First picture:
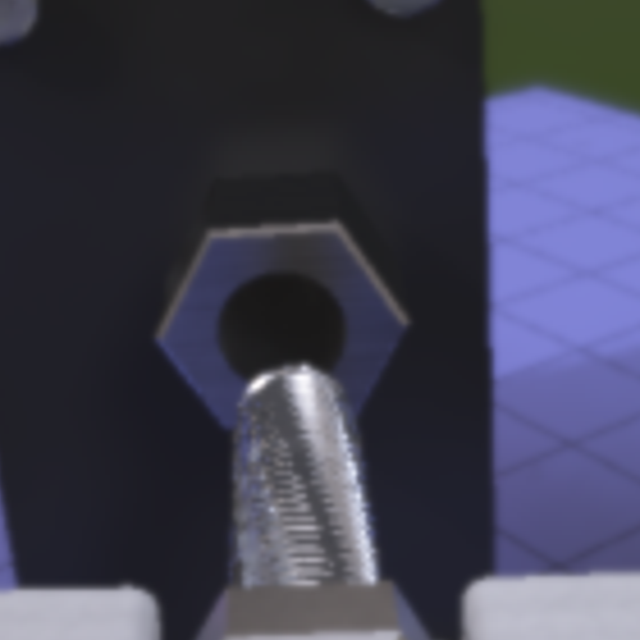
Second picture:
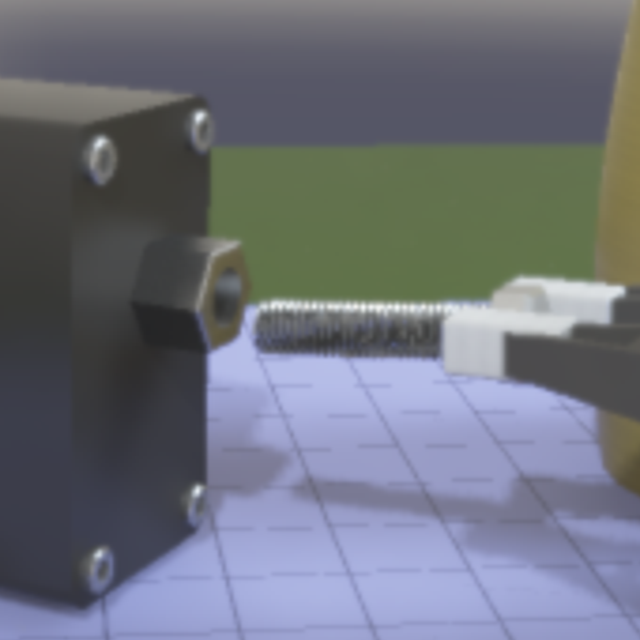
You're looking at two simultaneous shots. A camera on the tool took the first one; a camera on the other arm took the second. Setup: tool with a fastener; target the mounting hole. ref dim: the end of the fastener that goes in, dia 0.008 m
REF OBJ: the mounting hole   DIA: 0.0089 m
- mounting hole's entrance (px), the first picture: (281, 332)
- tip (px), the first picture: (295, 421)
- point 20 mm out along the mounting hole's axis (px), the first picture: (277, 472)
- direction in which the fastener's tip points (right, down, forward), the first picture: [-0.03, -0.38, 0.93]
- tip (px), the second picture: (263, 328)
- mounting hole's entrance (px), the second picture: (226, 297)
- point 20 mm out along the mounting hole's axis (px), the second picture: (350, 315)
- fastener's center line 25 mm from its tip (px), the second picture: (423, 331)
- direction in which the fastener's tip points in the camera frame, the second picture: [-0.90, 0.05, 0.43]
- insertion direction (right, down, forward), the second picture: [-0.89, -0.06, 0.45]
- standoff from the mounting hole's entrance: 5.8 mm
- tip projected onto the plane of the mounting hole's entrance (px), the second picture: (228, 322)
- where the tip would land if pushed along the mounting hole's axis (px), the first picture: (295, 383)
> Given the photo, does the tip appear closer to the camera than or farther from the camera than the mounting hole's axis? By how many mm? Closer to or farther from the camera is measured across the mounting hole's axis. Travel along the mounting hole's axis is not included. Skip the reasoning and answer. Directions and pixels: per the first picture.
farther, 3.9 mm
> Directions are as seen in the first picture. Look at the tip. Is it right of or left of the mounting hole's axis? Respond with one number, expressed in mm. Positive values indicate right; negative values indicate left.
1.0
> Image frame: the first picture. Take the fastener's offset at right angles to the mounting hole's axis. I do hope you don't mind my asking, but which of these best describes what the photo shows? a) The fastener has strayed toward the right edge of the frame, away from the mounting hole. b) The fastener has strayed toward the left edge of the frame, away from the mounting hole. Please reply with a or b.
a
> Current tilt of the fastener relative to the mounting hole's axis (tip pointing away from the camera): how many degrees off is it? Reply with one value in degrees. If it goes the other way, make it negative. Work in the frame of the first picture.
6
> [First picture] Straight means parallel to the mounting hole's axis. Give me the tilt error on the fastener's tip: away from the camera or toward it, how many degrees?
Away from the camera, 6°
